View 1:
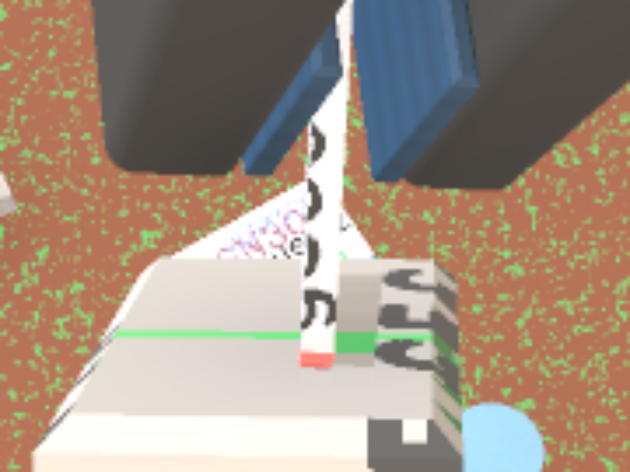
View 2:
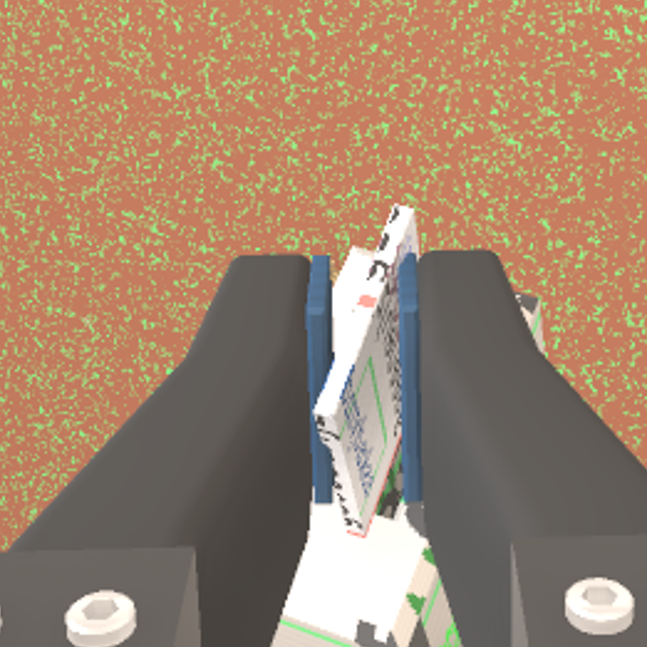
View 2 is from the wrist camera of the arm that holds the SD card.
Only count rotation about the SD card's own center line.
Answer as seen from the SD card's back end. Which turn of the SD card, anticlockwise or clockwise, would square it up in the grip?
anticlockwise
